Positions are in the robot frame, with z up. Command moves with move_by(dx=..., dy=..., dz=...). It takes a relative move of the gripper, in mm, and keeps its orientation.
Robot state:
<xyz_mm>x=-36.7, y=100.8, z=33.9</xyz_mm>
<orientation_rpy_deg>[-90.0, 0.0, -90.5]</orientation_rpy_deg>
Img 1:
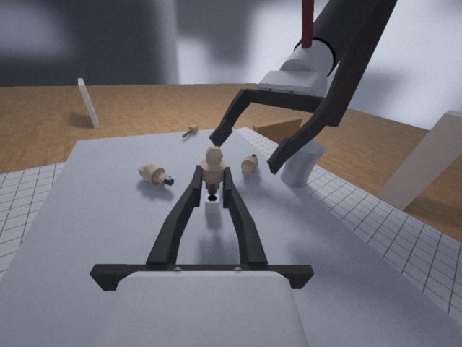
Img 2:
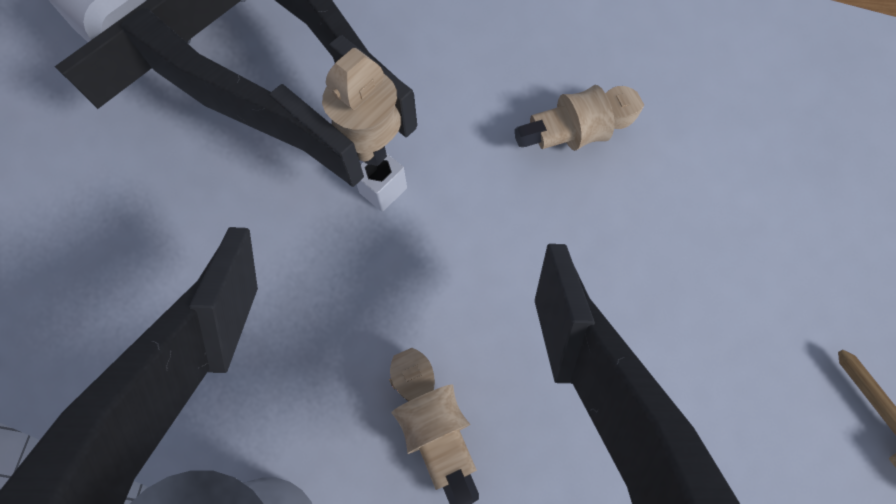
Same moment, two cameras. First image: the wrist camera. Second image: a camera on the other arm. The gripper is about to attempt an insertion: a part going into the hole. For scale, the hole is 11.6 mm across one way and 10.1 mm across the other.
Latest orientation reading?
[-90.0, 0.0, -90.5]
